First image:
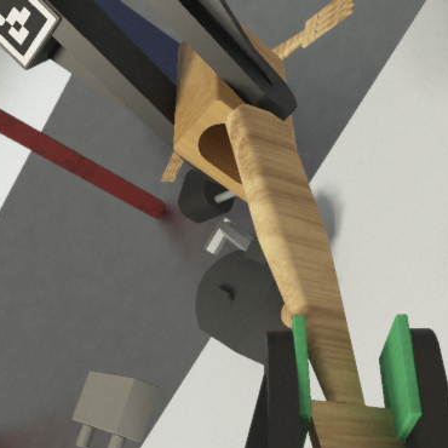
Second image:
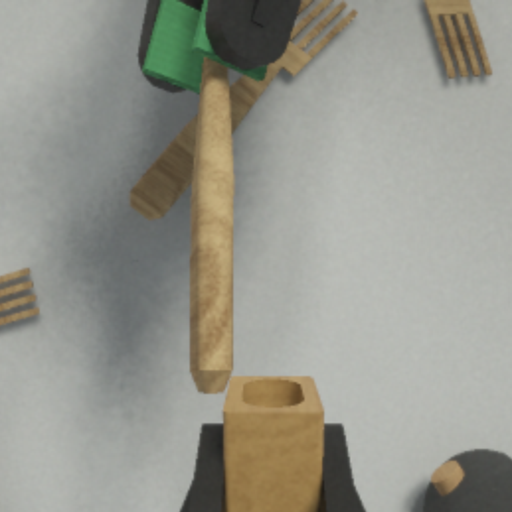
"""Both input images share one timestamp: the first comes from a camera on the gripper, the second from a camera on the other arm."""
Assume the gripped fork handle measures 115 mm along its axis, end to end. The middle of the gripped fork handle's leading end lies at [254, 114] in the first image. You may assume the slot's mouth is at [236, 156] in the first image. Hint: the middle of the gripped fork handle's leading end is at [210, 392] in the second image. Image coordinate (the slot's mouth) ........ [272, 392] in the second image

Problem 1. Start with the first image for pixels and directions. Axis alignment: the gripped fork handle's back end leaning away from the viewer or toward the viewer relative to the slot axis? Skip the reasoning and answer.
away
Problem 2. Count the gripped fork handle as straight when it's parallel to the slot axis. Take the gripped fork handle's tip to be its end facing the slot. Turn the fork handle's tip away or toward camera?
away
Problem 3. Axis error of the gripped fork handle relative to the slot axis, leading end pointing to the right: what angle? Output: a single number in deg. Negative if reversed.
-9
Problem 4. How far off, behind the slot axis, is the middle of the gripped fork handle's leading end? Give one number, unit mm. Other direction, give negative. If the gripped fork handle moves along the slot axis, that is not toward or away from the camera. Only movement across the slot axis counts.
-11.2
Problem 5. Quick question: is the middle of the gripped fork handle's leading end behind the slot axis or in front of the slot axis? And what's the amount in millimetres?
in front, 11.2 mm
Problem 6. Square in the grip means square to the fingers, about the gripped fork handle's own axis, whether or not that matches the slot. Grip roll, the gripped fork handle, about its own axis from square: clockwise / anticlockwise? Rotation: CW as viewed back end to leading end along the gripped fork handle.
clockwise
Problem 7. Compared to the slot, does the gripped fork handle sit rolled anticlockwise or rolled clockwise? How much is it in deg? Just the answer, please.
anticlockwise, 13 degrees
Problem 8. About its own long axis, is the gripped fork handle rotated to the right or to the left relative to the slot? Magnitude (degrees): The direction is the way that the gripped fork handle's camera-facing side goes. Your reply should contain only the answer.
left, 13 degrees
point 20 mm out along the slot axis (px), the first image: [239, 207]
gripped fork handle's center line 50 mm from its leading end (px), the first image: [308, 284]
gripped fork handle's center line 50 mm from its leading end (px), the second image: [212, 130]
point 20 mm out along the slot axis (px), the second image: [273, 285]
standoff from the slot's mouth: 1.2 mm
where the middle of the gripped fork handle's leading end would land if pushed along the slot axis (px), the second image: [210, 398]
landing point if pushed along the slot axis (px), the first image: [253, 112]
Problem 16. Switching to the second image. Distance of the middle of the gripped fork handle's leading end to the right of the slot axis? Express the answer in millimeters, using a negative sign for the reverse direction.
-11.4
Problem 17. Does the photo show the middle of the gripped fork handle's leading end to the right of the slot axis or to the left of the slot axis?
left
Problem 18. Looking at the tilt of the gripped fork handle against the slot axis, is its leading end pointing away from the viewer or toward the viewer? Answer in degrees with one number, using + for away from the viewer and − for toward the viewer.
-13
